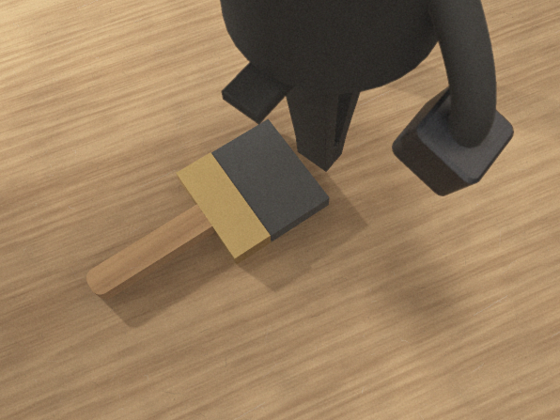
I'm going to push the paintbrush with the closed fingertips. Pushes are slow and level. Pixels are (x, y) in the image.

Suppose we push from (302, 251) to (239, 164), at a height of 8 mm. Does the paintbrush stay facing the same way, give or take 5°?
No
